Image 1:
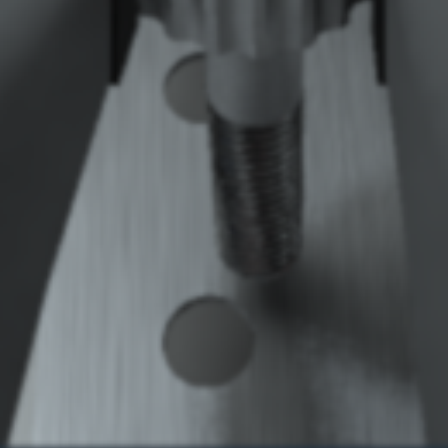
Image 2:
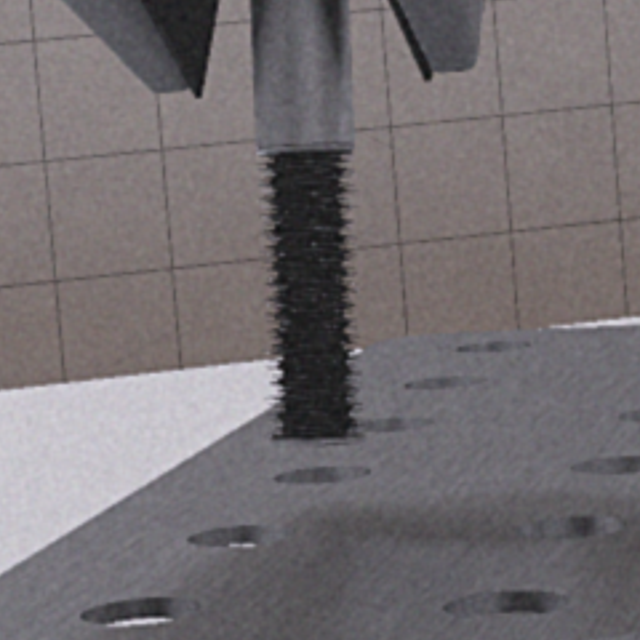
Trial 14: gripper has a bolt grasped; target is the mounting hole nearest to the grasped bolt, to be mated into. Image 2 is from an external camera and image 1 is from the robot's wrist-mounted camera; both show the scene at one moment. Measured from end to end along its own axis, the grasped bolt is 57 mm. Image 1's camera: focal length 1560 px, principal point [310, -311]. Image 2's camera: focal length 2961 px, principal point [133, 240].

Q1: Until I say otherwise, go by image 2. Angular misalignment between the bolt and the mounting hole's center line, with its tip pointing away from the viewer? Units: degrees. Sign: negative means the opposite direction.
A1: -6.5

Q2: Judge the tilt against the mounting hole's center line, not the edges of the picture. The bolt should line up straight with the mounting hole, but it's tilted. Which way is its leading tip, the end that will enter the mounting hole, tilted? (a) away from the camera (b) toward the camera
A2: b

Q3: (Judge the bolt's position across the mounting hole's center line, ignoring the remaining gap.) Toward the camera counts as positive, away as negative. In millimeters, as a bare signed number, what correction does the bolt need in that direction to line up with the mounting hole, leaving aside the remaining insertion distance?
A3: 6

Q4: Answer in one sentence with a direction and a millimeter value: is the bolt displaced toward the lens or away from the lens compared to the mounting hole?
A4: It is displaced 6 mm away from the lens.

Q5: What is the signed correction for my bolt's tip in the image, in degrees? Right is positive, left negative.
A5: 2.6°

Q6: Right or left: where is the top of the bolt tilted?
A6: right
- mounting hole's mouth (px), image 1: [208, 340]
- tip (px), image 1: [259, 242]
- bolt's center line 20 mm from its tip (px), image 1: [256, 135]
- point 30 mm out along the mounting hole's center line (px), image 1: [194, 219]
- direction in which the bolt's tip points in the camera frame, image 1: [0.00, 0.78, 0.63]
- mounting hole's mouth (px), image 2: [240, 535]
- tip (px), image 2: [317, 444]
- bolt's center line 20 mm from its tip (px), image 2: [308, 237]
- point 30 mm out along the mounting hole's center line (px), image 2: [214, 222]
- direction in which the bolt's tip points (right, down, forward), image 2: [0.04, 1.00, -0.03]
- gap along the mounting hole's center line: 7 mm
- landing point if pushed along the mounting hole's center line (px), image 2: [323, 518]
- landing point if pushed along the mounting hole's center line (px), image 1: [261, 270]
